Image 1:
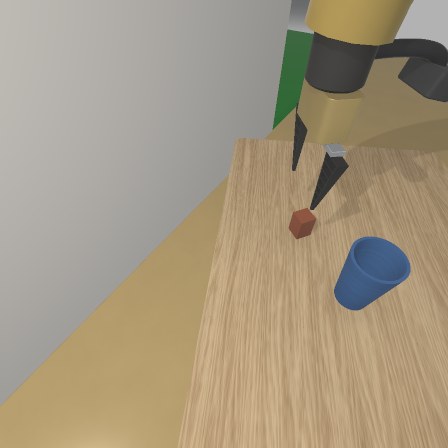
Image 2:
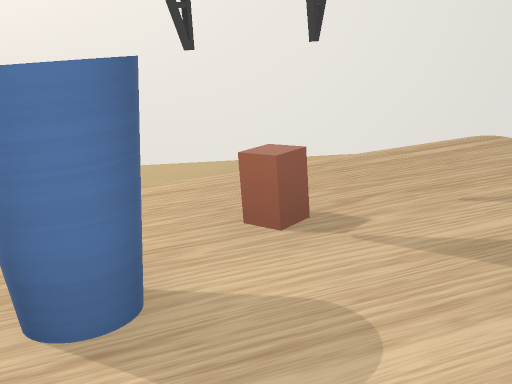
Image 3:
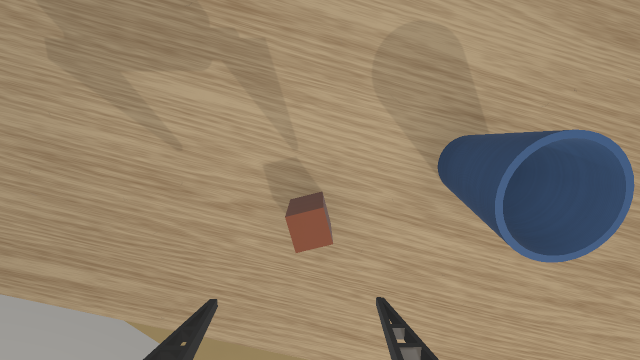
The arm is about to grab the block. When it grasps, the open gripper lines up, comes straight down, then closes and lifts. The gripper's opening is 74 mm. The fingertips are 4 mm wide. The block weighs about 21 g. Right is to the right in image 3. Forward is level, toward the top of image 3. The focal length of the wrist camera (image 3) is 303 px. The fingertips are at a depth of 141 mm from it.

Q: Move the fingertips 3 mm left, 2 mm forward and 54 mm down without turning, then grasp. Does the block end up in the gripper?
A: No.

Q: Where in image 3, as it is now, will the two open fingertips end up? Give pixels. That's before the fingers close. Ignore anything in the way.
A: (240, 246) and (355, 245)
